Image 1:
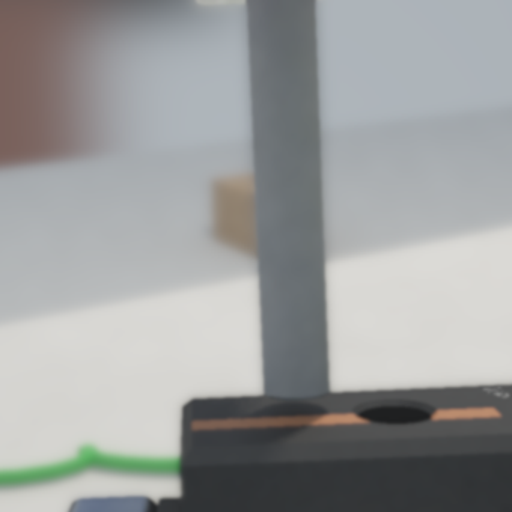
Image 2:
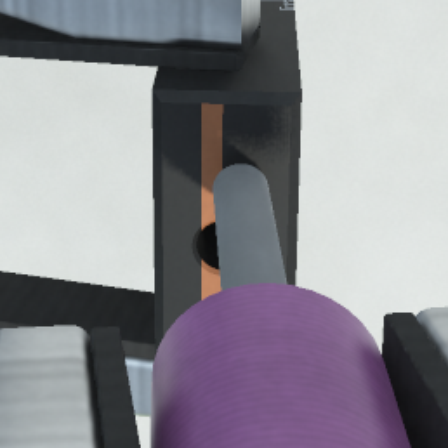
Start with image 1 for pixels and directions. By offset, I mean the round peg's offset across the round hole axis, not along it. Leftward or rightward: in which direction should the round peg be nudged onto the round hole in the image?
Rightward
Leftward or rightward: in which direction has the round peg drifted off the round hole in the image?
Leftward
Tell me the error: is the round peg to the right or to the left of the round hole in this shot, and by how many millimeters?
To the left, 6.9 millimeters
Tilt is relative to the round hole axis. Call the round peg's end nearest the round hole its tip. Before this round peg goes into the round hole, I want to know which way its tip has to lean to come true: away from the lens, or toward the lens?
Away from the lens
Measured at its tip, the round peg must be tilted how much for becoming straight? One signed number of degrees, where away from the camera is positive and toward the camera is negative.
+4.2°
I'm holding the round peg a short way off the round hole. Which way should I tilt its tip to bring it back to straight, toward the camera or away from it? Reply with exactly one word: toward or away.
away
